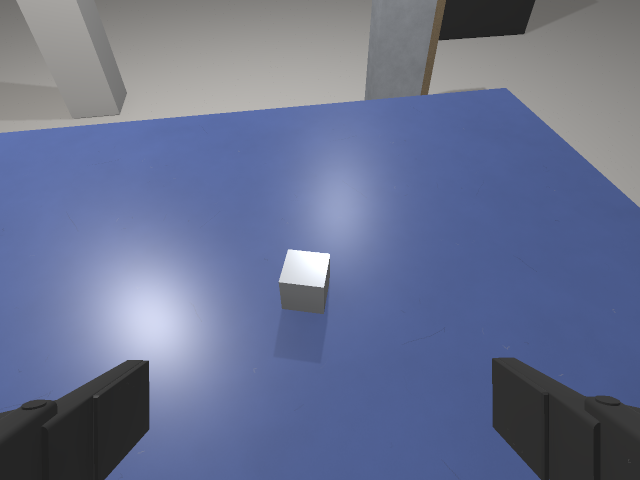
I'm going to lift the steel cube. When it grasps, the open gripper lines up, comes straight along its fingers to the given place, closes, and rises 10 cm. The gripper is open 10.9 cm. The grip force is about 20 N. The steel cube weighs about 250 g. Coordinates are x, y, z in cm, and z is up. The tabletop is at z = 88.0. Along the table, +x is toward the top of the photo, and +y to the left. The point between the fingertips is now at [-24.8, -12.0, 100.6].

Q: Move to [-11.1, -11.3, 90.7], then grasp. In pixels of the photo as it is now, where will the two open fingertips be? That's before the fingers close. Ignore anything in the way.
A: [237, 270] and [387, 269]

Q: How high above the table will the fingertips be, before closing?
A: 2.7 cm

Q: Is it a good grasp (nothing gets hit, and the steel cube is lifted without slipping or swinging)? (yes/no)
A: yes

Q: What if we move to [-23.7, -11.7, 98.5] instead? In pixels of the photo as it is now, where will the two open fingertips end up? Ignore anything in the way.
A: [167, 389] and [458, 387]

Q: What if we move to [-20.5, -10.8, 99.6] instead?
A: [161, 303] and [425, 301]
